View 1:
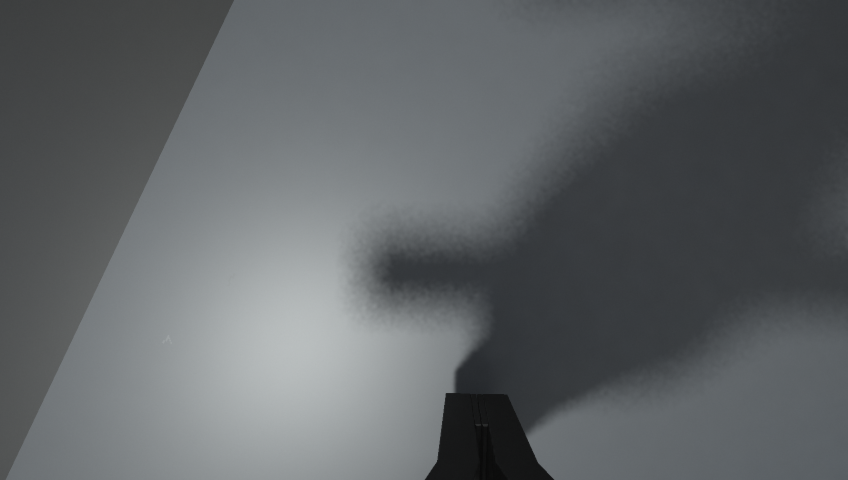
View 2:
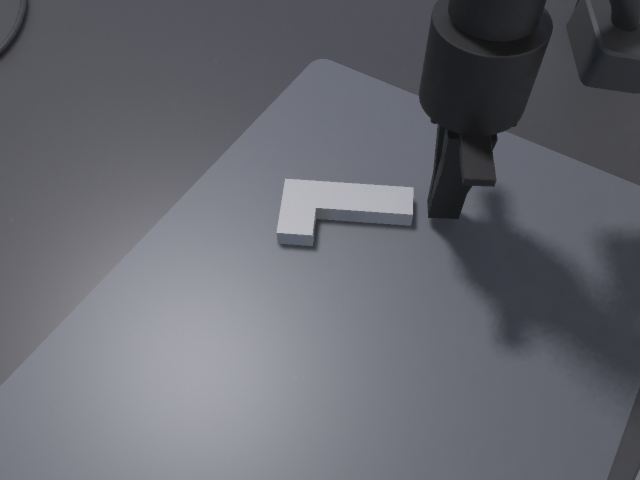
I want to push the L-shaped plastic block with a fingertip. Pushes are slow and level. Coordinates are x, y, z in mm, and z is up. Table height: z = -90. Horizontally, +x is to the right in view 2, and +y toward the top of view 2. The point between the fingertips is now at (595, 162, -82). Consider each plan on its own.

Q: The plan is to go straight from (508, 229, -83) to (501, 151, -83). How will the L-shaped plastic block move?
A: It slides, and turns counterclockwise by about 40° (seen from above).

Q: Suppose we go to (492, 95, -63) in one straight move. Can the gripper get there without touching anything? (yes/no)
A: no

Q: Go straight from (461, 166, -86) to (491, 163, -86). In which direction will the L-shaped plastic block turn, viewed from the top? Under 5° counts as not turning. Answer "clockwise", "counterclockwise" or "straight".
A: straight

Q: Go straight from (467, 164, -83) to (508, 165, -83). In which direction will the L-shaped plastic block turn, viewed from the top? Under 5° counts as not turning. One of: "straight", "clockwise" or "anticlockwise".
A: straight

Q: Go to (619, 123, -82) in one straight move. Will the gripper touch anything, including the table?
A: No.

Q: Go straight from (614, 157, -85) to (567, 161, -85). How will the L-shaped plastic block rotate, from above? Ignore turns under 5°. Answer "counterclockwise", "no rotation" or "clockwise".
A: no rotation
